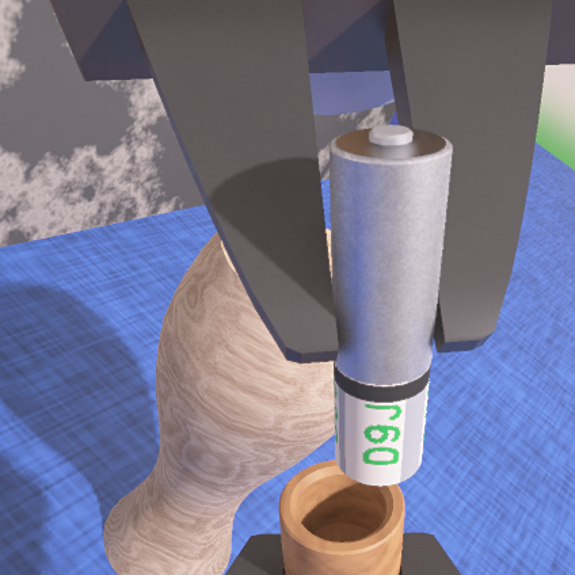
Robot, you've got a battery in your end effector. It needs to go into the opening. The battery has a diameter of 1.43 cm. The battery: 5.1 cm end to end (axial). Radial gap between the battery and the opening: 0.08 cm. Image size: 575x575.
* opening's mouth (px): (341, 501)
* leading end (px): (378, 456)
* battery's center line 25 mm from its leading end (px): (383, 327)
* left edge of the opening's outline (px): (296, 500)
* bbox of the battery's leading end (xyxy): [335, 428, 421, 487]
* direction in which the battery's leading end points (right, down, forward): [0.01, 0.79, 0.61]
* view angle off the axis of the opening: 42°
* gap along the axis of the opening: 10.4 mm
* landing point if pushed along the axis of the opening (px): (376, 499)
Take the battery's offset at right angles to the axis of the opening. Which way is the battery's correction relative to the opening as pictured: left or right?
Left
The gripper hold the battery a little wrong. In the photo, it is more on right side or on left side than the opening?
Right side
